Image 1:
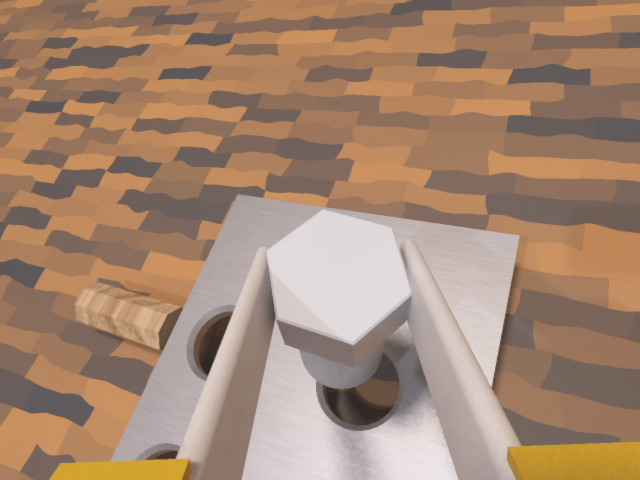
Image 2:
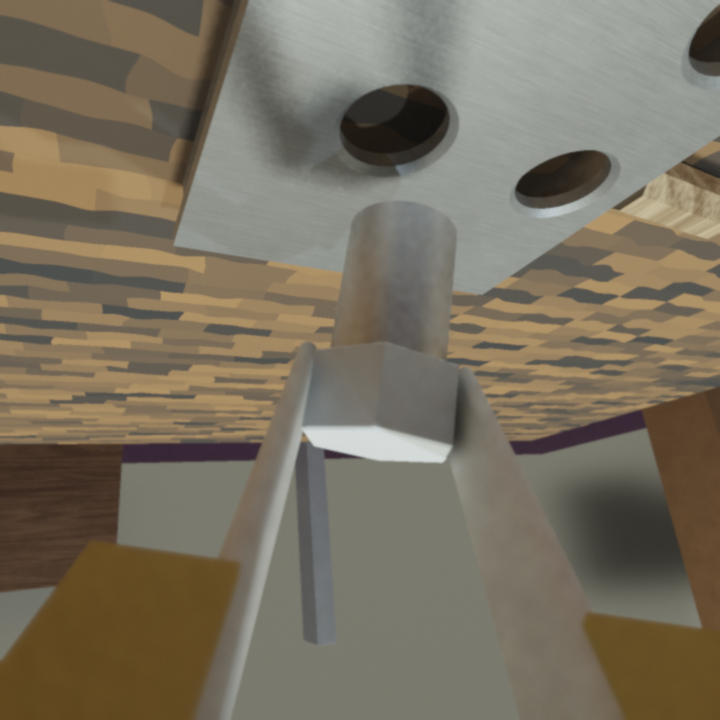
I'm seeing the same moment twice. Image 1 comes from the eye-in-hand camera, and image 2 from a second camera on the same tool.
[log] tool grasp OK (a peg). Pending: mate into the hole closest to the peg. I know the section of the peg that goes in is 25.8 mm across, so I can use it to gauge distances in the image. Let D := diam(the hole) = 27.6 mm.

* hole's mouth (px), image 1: [359, 382]
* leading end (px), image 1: [341, 347]
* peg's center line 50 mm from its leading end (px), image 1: [337, 274]
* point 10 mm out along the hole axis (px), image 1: [352, 375]
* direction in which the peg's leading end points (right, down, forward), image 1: [0.05, 0.52, 0.85]
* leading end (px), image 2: [403, 234]
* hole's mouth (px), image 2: [395, 135]
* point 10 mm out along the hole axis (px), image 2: [400, 168]
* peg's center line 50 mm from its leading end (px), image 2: [377, 437]
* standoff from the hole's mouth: 25 mm
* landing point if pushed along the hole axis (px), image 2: [392, 150]
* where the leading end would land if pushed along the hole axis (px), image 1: [358, 367]
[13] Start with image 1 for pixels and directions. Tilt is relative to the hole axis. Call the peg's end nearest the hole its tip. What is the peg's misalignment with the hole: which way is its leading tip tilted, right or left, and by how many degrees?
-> Left, 13 degrees
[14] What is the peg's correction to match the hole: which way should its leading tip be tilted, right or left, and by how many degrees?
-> Right, 13 degrees
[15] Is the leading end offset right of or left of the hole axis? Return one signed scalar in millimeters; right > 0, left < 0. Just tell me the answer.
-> 0
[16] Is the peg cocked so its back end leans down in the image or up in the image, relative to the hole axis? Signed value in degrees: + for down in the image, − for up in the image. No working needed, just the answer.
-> -1
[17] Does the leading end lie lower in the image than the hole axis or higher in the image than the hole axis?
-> higher
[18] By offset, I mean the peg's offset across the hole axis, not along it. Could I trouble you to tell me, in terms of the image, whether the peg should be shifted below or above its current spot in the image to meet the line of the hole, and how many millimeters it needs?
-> Below, 5 mm
